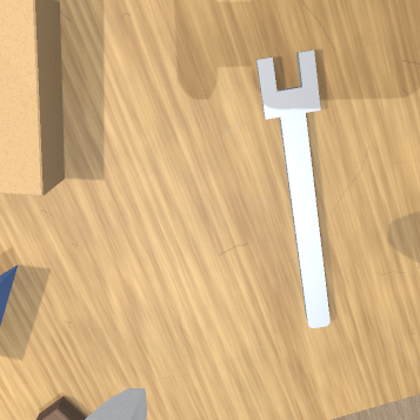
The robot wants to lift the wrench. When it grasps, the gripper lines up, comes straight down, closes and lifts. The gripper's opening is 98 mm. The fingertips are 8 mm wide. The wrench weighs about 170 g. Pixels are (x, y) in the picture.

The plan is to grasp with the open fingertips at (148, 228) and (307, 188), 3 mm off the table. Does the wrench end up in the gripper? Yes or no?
No
